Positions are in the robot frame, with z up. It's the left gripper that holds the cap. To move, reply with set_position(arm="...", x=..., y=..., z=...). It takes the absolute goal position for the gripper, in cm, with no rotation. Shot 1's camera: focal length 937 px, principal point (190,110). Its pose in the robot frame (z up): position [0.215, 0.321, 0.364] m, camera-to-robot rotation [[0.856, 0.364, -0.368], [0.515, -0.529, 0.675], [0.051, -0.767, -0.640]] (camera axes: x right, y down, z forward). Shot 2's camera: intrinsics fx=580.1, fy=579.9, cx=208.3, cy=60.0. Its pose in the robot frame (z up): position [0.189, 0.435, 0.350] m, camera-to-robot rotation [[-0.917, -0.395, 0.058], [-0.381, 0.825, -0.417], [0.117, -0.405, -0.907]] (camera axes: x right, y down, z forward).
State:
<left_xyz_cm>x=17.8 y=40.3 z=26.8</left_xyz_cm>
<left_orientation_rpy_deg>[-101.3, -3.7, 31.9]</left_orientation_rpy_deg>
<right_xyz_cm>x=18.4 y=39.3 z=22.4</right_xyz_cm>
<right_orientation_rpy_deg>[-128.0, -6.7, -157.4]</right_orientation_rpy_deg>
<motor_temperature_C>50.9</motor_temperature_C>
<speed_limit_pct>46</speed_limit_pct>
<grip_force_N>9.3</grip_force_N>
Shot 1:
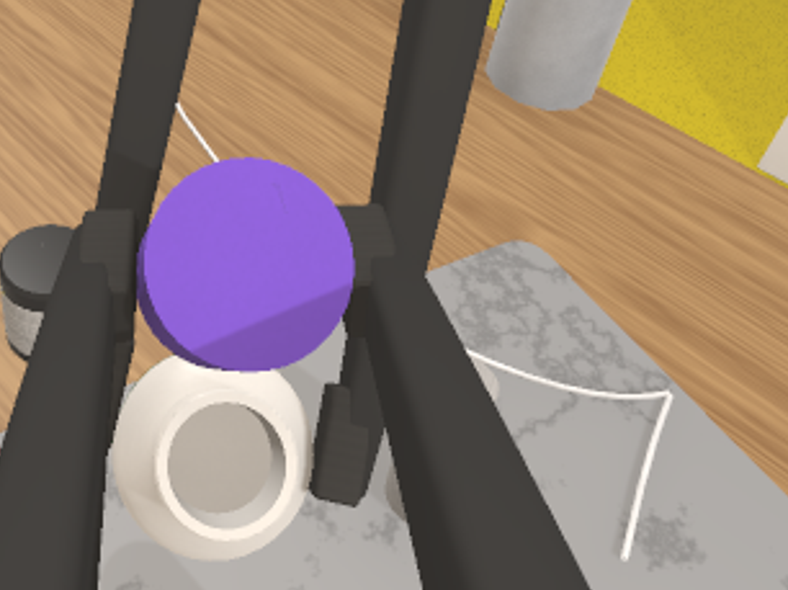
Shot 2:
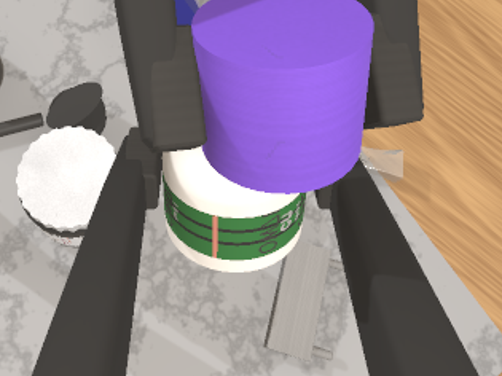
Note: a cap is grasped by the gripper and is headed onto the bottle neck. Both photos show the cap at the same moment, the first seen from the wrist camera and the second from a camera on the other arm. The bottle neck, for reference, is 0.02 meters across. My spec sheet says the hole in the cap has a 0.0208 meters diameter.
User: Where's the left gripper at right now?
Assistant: x=17.8 y=40.3 z=26.8
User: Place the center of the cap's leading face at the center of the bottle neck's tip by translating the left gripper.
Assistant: set_position(arm="left", x=18.9, y=38.6, z=25.3)
